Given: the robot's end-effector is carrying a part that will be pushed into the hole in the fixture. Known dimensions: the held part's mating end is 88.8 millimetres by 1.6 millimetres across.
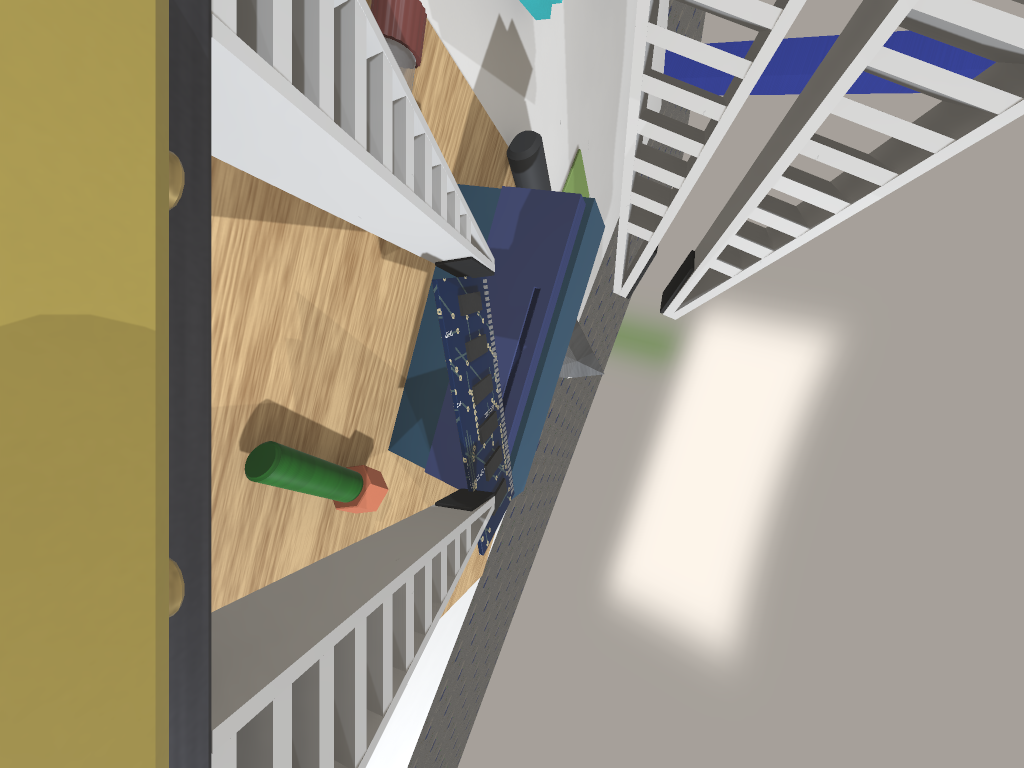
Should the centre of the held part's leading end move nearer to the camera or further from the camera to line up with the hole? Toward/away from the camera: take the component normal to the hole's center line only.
Further
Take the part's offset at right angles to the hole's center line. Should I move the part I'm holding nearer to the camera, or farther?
I should move it farther.
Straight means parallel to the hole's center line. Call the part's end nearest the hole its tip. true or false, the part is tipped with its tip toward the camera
false
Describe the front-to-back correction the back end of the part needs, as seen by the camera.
Leaning away from the camera
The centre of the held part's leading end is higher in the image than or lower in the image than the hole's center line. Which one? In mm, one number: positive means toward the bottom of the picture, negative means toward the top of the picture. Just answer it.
1.7
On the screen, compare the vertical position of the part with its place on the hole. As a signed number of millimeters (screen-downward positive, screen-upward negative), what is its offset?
+1.7 mm
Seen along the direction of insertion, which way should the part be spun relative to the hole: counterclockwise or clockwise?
It should be spun clockwise.
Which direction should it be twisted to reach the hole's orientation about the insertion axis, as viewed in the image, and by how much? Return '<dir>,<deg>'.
clockwise,18
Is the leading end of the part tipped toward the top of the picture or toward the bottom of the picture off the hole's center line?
Up
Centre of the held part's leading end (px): (499, 394)
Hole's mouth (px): (507, 390)
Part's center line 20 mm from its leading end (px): (480, 414)
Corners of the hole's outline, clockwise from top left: (533, 290), (539, 292), (482, 483), (477, 481)
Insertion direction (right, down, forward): [0.40, 0.01, 0.92]
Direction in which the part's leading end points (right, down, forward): [0.30, -0.31, 0.90]
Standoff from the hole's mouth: 15.9 mm
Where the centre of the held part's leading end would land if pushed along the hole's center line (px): (515, 393)
